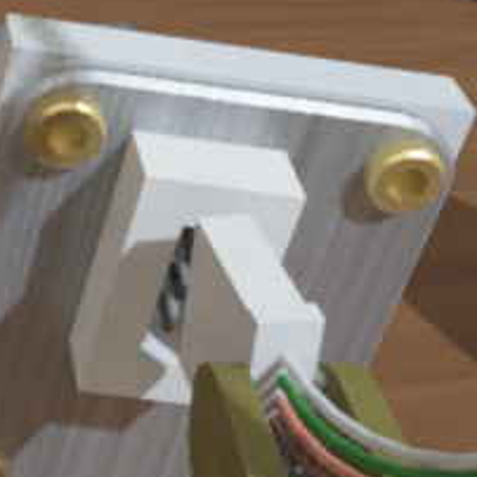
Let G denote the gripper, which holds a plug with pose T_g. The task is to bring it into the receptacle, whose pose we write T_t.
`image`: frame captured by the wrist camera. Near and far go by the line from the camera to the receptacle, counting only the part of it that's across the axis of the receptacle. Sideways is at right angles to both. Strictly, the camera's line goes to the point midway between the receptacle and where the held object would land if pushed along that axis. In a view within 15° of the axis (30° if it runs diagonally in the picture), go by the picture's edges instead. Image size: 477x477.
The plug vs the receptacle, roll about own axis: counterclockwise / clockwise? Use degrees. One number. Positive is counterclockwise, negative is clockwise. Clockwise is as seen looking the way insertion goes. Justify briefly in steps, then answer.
Across its leading end, its midline runs from (186,290) to (237,286)
Matched to the receptacle, that would run from (186,286) to (236,290)
So it's rolled about 9° counterclockwise
Answer: +9
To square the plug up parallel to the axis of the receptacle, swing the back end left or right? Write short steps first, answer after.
Leading end at (211,288)
10 mm back along its center line: (251,362)
If it were straight, that would be at (237,368)
The difference has a component of 14.5 px right
At about 12.91 px/mm, that's 14.5 / 12.91 = 1.1 mm
Its back end leans asin(1.1 / 10) = 6° that way, so its leading end points left
Answer: left
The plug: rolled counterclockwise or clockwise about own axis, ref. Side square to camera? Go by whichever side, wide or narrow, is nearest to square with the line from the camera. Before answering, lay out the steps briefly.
Across its leading end, its midline runs from (186,290) to (237,286)
Square to the camera, that would run from (187,300) to (235,276)
So it's rolled about 29° clockwise
Answer: clockwise
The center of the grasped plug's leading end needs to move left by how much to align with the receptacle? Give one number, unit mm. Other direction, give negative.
+2.3
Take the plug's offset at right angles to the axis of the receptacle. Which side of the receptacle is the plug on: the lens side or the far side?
the lens side
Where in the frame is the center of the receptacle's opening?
(186,299)
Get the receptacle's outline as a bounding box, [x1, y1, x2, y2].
[136, 225, 240, 367]
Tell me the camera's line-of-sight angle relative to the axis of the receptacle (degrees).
41°
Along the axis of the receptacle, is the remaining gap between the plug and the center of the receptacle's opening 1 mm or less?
no
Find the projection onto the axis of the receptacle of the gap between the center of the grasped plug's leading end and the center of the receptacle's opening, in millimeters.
3.7 mm
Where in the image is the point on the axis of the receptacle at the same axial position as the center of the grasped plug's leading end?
(194,326)
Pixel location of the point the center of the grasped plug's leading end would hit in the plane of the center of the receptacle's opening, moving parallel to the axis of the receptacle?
(203,261)
